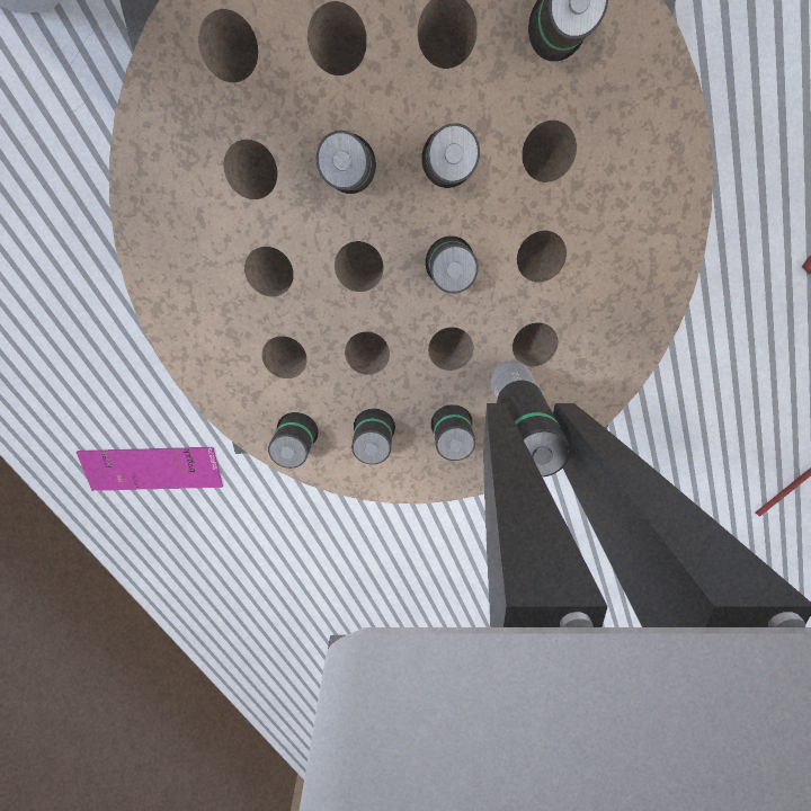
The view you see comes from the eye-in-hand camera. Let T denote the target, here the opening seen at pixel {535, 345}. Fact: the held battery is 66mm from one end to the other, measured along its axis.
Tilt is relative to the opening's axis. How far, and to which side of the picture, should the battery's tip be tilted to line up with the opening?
3.1° to the left

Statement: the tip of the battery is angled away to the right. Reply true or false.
true

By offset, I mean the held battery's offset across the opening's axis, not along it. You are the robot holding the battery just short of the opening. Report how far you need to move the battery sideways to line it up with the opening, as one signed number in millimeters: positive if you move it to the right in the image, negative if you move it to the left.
+12 mm

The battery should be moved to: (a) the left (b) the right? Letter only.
b

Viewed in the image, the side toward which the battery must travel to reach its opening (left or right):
Right

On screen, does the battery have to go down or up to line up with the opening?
Up
